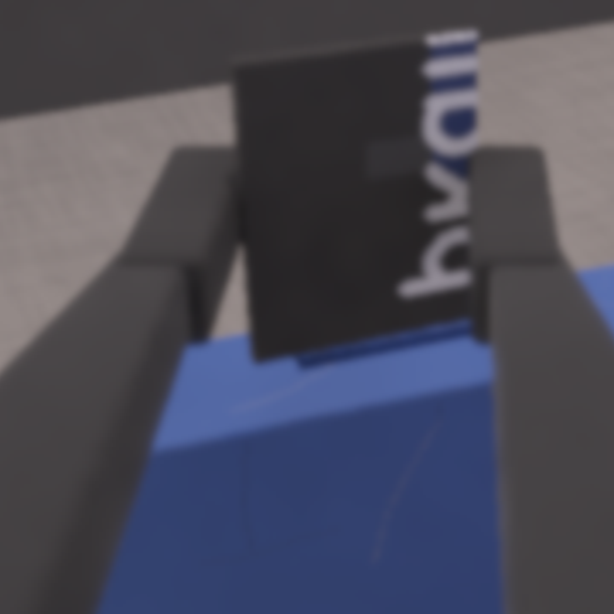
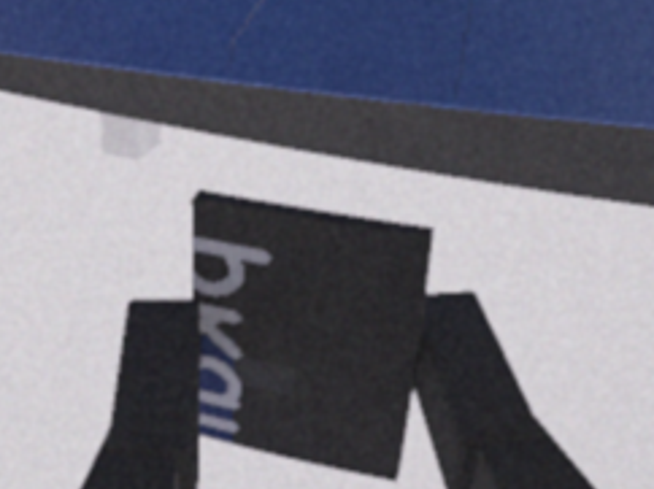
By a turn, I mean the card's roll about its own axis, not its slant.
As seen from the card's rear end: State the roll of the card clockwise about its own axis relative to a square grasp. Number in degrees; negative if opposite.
-22
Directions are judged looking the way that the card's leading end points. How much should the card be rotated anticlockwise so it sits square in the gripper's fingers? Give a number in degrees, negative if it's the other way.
-22
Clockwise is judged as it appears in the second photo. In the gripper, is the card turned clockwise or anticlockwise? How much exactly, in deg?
clockwise, 22 degrees
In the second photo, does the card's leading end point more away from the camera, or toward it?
toward
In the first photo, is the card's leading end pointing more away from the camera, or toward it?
away
